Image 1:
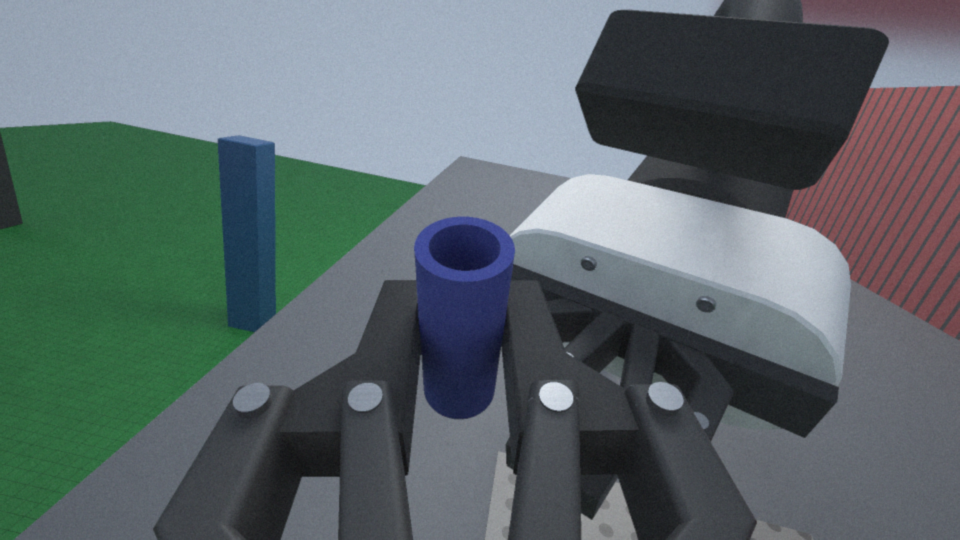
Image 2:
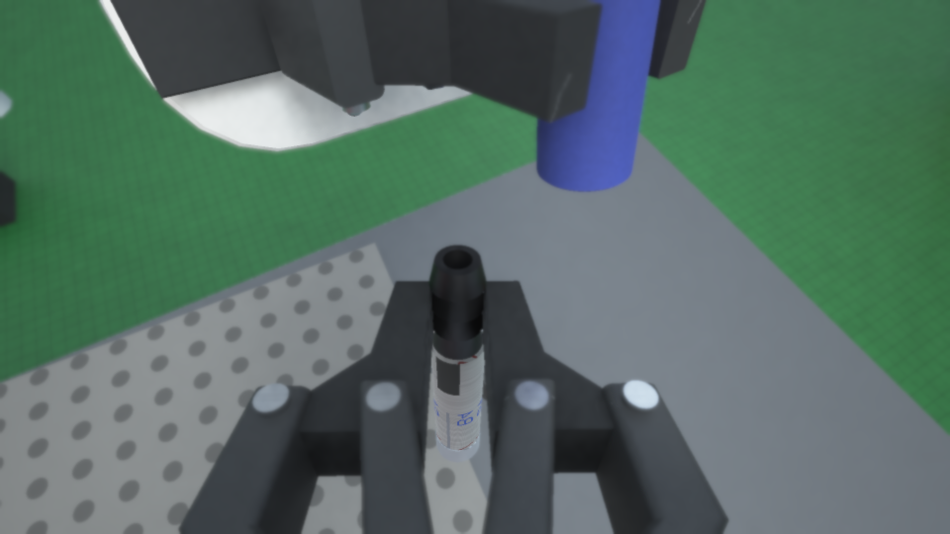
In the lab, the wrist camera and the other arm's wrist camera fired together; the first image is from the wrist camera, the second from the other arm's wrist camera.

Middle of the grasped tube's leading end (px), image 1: (459, 387)
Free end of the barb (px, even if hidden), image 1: (556, 447)
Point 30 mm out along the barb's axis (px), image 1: (570, 359)
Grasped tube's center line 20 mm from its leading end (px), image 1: (461, 329)
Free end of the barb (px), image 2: (457, 259)
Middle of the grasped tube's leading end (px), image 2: (583, 169)
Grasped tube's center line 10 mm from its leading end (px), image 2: (587, 110)
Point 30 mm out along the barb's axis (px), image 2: (457, 86)
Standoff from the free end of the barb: 14 mm
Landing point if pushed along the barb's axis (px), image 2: (568, 235)
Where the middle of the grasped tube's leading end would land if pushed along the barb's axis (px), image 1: (462, 423)
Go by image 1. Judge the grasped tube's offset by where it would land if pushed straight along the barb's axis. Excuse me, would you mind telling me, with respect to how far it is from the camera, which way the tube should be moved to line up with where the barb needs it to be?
Nearer the camera
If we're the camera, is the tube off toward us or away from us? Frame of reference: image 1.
away from us
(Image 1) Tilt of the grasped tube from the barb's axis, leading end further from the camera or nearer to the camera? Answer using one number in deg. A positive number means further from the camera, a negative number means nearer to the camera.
5
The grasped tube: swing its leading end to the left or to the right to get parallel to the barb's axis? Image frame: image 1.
Right
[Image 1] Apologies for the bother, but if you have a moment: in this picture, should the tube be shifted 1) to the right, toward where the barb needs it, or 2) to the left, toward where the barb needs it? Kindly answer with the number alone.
1
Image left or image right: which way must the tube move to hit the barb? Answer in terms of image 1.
Image right
